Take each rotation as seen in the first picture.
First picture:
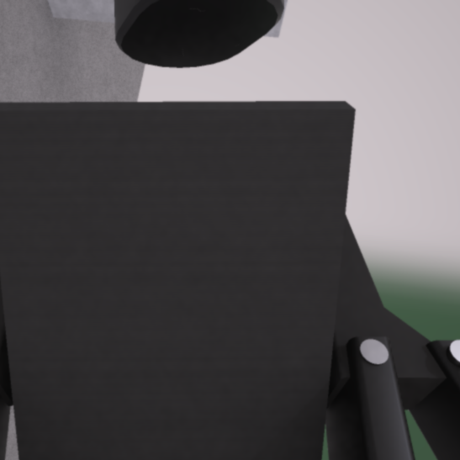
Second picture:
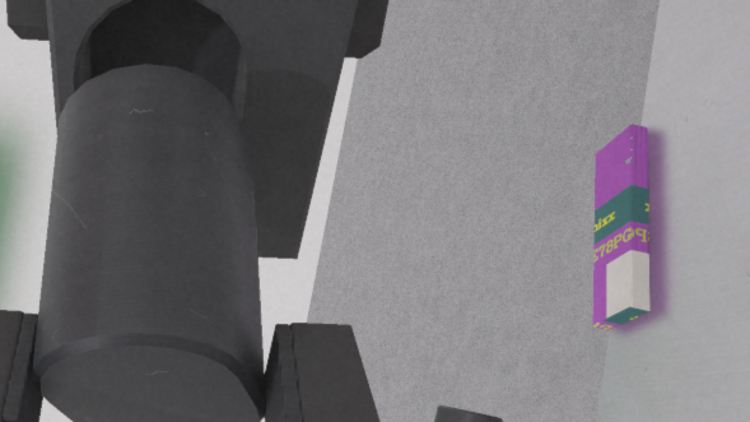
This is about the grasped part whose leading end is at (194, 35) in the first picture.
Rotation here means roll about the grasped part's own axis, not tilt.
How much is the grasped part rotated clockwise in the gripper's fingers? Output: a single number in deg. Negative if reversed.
+21
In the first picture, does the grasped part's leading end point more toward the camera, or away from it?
Toward
